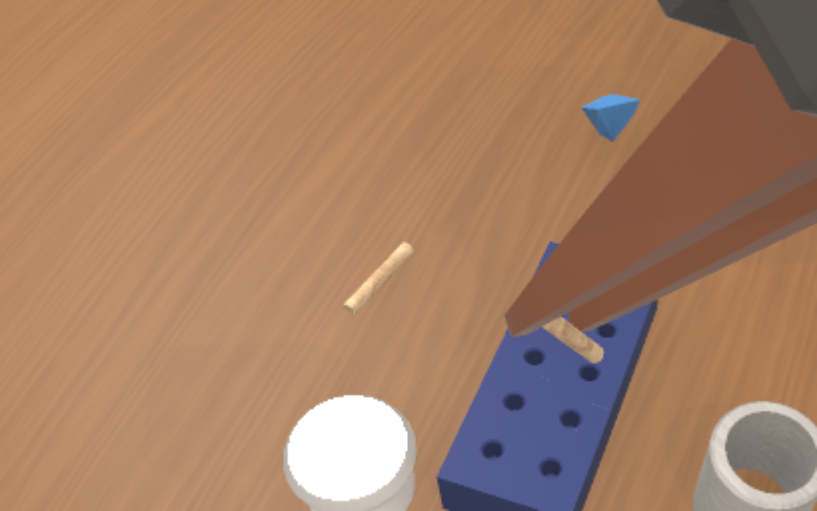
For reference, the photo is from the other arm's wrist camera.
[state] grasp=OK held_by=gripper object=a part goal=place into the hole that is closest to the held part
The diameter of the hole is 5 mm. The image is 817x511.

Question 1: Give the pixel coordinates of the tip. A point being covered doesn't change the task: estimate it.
(596, 354)
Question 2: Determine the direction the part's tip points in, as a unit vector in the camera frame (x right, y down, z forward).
[0.53, 0.23, 0.82]
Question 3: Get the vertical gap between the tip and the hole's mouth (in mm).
11
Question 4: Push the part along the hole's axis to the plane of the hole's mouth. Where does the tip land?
(594, 378)
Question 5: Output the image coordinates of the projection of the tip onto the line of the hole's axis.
(591, 348)
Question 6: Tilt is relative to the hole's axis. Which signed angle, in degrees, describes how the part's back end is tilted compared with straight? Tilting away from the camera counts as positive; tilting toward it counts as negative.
-18°
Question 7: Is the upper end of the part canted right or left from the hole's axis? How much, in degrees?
28° left
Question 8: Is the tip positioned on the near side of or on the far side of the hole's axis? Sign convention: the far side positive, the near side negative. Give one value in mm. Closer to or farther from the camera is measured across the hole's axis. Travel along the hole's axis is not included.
-2
